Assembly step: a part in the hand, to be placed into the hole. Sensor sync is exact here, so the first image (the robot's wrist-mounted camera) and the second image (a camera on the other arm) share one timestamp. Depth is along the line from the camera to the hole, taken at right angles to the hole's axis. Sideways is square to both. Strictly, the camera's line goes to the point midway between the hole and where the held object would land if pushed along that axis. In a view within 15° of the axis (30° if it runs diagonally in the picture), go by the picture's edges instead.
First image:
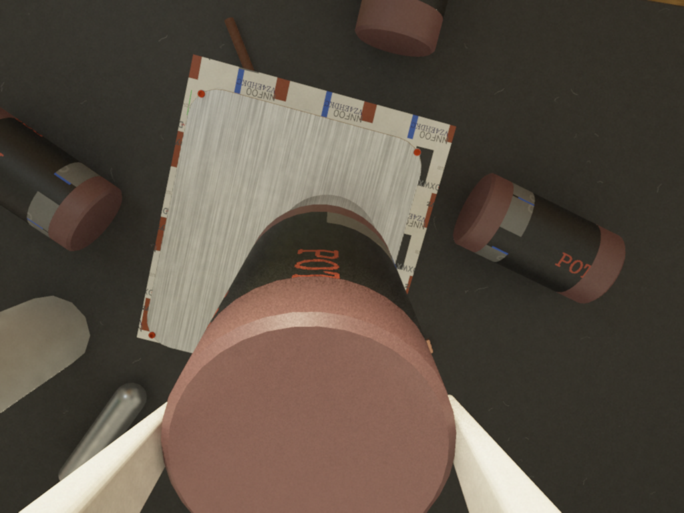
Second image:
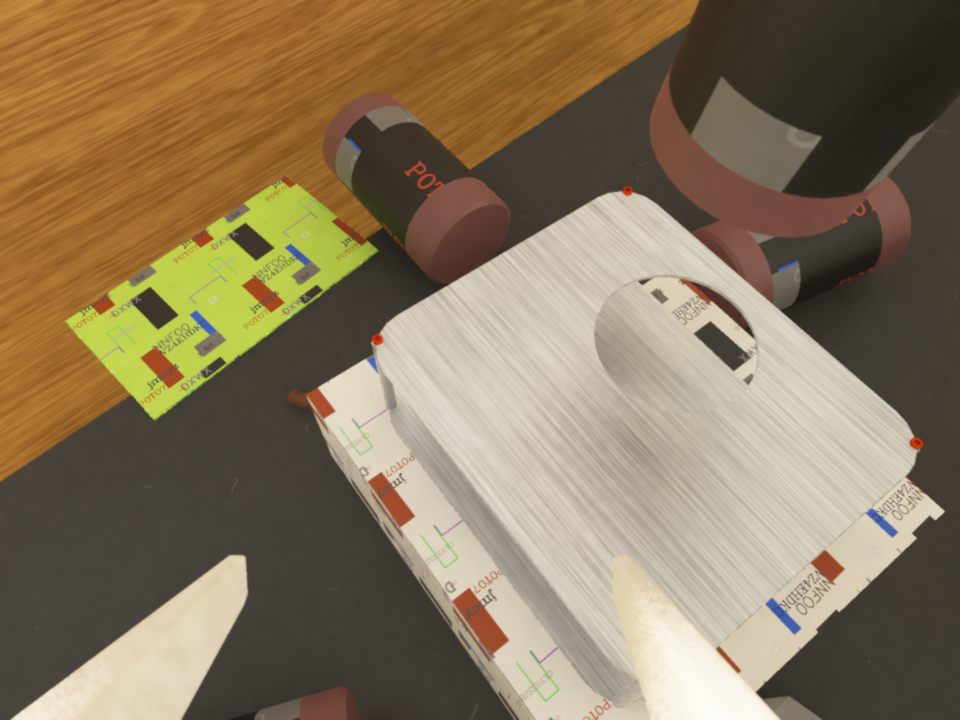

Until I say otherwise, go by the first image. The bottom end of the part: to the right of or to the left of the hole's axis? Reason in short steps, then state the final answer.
Leading end at [321, 274], hole at [326, 246]
Gap along the axis ≈ 90.5 mm
Pushed straight in, it lands at [329, 244]
Its miss has a component of 2.5 px right
Scale that way ≈ 1.69 px/mm
Offset = 2.5 / 1.69 = 1.5 mm
Answer: Right
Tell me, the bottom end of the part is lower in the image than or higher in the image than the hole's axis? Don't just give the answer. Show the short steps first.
Leading end at [321, 274], hole at [326, 246]
Gap along the axis ≈ 90.5 mm
Pushed straight in, it lands at [329, 244]
Its miss has a component of 2.3 px toward the top of the picture
Scale that way ≈ 1.68 px/mm
Offset = 2.3 / 1.68 = 1.4 mm
Answer: Higher
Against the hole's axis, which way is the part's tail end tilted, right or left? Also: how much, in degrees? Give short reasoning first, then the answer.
Leading end at [321, 274]
50 mm back along its center line: [317, 324]
If it were straight, that would be at [312, 305]
The difference has a component of 5.3 px right
At about 3.18 px/mm, that's 5.3 / 3.18 = 1.7 mm
Its tail end leans asin(1.7 / 50) = 2° that way, so its leading end points left
Answer: Right, 2°
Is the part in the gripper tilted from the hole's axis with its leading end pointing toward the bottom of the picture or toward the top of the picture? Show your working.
Leading end at [321, 274]
50 mm back along its center line: [317, 324]
If it were straight, that would be at [312, 305]
The difference has a component of 19.3 px toward the bottom of the picture
At about 3.07 px/mm, that's 19.3 / 3.07 = 6.3 mm
Its tail end leans asin(6.3 / 50) = 7° that way, so its leading end points toward the top of the picture
Answer: Up
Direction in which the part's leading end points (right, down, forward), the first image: [-0.03, -0.29, 0.96]
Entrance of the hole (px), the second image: [675, 340]
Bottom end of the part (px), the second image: [754, 152]
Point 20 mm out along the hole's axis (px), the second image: [689, 309]
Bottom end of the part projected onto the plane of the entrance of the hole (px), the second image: [674, 335]
